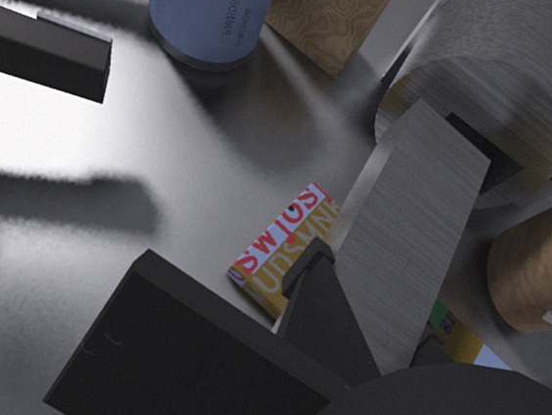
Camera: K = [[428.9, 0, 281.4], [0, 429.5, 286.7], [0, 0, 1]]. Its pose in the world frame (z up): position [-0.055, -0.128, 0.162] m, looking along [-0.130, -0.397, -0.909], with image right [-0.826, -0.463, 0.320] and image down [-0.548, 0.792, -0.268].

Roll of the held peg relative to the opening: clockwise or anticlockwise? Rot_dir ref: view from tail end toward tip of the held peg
clockwise
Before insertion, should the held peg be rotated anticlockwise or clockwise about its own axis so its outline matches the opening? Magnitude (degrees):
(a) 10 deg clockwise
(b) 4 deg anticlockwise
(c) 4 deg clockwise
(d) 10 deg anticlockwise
b
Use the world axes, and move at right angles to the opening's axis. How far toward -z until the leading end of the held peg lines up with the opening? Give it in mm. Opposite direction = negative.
3.8
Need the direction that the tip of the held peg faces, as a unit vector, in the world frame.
[0.00, -1.00, 0.00]
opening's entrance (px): x=467, y=156
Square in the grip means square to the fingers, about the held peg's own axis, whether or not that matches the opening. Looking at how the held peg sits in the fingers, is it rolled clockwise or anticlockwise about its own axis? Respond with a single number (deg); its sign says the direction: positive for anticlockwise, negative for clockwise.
0
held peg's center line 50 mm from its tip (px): x=388, y=242
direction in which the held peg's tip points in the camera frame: [0.46, -0.79, 0.40]
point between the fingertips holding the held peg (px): x=357, y=301
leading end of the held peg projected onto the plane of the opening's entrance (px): x=444, y=128
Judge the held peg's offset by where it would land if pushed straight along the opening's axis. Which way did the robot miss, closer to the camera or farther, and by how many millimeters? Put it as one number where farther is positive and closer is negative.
-9.5 mm
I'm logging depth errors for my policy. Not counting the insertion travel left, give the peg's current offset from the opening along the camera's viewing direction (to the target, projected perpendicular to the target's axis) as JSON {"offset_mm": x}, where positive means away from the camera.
{"offset_mm": -9.5}
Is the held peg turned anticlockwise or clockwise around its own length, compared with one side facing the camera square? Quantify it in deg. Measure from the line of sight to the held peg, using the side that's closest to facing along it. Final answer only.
clockwise, 24 deg
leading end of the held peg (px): x=435, y=145
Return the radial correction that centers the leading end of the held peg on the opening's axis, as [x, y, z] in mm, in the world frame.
[-15.8, 0.0, -3.8]
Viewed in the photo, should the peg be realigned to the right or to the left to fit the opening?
Right
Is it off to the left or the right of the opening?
left
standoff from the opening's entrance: 10.7 mm
